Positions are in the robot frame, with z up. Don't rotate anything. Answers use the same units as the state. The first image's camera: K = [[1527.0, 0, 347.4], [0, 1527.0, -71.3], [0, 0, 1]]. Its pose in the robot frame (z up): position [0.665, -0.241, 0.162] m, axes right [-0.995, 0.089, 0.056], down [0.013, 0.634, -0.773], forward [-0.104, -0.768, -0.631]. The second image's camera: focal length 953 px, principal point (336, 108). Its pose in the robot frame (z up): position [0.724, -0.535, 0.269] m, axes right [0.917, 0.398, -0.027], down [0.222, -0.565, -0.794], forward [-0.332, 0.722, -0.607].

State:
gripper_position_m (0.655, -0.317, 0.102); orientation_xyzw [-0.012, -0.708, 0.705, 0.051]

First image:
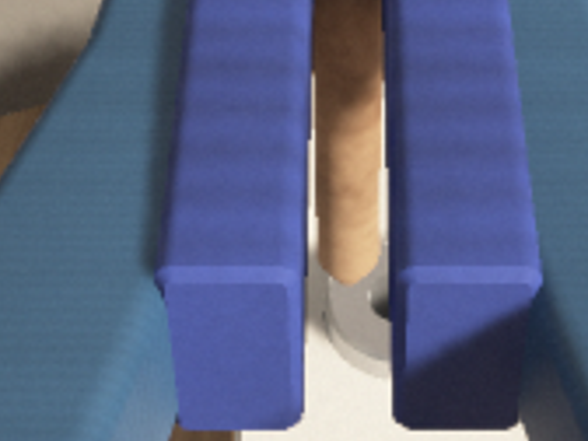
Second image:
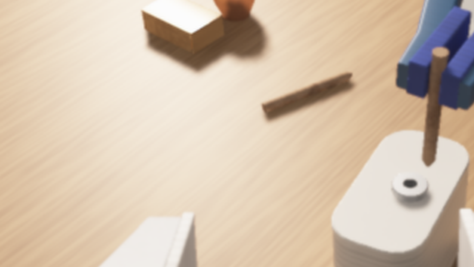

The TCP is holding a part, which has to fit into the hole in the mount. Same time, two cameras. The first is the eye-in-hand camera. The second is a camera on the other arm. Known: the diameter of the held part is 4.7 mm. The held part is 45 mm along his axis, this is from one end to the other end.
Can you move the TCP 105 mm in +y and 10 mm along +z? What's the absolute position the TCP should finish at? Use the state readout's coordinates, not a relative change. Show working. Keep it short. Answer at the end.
Now at (0.655, -0.317, 0.102)
Move by (0.000, 0.105, 0.010)
x: 0.655 + 0.000 = 0.655
y: -0.317 + 0.105 = -0.212
z: 0.102 + 0.010 = 0.112
So: (0.655, -0.212, 0.112)
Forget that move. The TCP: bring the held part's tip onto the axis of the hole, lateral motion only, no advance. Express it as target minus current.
(-0.005, -0.003, 0.000)
